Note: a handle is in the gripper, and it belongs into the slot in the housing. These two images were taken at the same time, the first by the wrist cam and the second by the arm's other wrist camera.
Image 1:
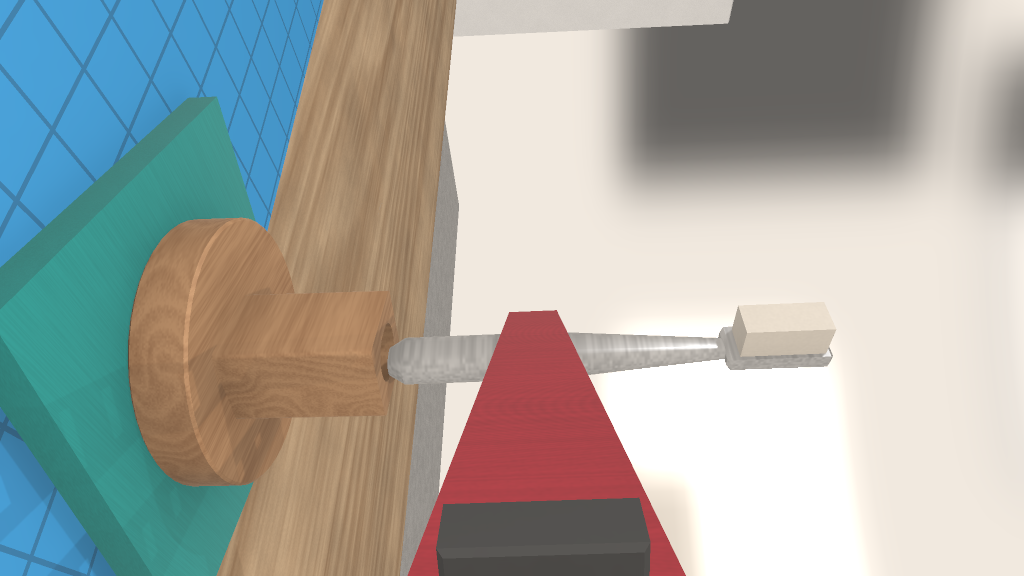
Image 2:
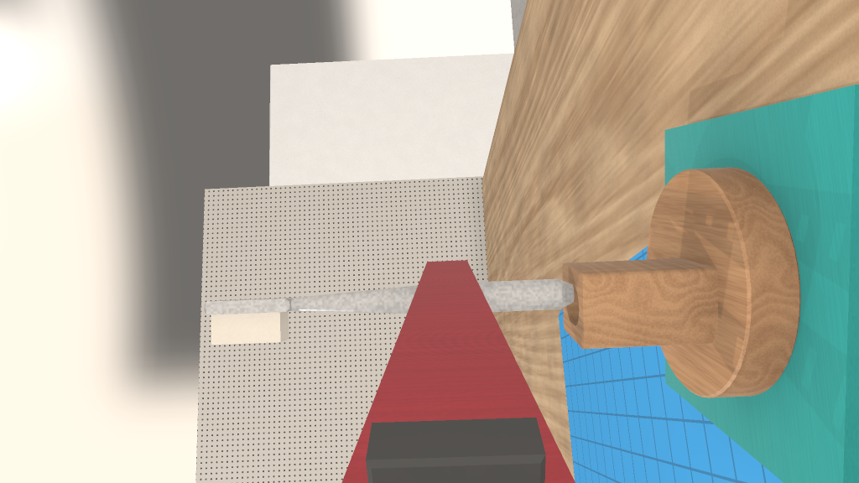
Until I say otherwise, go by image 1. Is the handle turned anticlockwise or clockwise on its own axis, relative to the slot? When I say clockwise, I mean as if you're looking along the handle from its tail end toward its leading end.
Anticlockwise

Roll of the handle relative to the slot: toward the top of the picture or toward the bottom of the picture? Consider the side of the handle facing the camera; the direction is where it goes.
Down

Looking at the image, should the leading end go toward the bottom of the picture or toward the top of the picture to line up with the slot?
Up

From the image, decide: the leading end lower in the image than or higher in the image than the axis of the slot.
Lower

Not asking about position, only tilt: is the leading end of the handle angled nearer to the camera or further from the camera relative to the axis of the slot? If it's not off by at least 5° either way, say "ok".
ok

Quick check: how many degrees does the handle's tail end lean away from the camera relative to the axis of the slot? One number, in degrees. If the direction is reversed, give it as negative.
+1

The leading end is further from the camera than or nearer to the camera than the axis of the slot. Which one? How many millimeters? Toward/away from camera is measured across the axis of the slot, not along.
Further, 2.0 mm

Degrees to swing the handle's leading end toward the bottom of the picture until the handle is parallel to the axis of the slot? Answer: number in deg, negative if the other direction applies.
-1

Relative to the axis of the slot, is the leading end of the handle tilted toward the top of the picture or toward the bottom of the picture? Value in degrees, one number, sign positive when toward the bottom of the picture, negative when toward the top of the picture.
+1

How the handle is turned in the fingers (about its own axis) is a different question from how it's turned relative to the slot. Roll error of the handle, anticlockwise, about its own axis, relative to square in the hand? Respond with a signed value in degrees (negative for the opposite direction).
+25
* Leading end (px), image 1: (390,361)
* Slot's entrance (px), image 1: (387,351)
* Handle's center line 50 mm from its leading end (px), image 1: (584,353)
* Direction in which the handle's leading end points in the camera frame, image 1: [-1.00, 0.04, 0.03]
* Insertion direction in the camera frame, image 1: [-1.00, 0.03, 0.05]
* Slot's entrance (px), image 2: (572,303)
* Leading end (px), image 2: (571,293)
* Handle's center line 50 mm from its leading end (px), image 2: (407,299)
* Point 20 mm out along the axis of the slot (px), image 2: (506,306)
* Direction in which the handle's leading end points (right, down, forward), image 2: [1.00, -0.04, -0.03]
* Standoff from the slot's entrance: 0.2 mm
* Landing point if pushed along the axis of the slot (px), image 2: (572,293)
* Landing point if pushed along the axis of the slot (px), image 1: (389,361)

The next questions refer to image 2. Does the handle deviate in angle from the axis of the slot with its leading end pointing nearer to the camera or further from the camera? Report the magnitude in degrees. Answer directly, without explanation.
Nearer, 1°
